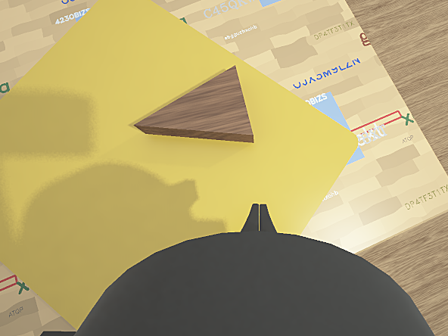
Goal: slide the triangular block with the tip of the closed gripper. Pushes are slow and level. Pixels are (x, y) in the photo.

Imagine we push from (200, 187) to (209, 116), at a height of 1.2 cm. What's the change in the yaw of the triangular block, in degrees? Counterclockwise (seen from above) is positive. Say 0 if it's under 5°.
0
